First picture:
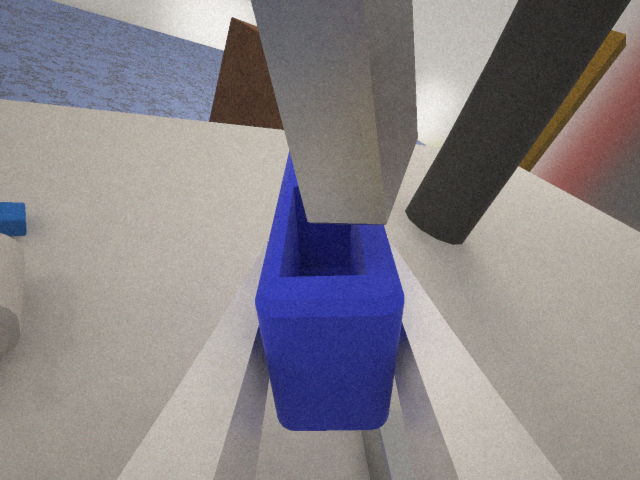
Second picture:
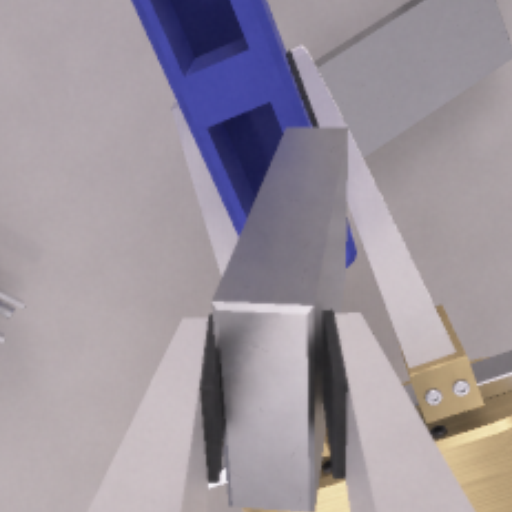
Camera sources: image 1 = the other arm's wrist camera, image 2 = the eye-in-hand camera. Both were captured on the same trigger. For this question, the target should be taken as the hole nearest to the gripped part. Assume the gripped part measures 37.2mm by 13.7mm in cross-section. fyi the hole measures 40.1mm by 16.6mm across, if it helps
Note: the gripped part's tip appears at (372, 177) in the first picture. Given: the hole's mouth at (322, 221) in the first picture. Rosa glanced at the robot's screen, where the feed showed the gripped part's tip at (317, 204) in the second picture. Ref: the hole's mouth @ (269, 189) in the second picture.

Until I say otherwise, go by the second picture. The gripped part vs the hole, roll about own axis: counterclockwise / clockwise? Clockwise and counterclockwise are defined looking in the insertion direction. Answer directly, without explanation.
clockwise
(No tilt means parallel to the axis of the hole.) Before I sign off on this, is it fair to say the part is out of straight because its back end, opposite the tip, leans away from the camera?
Yes
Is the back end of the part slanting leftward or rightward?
It slants leftward.
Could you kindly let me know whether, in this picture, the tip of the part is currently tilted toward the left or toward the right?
The tip is tilted toward the right.
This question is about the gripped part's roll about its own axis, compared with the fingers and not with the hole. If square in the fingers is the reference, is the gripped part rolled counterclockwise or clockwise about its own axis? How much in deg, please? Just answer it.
0°
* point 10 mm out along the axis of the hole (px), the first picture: (321, 182)
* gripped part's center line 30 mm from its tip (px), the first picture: (350, 3)
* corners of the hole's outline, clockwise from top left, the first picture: (293, 186), (351, 184), (367, 274), (279, 277)
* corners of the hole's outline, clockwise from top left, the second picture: (206, 128), (270, 101), (328, 247), (269, 269)
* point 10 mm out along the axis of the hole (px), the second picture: (269, 202)
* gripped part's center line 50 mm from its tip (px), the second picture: (292, 311)
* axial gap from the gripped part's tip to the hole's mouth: 12.5 mm
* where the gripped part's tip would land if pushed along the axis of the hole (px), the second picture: (314, 188)
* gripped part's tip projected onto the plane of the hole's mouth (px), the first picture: (369, 228)
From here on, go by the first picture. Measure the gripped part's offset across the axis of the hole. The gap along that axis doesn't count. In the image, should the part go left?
Yes
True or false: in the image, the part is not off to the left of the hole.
True
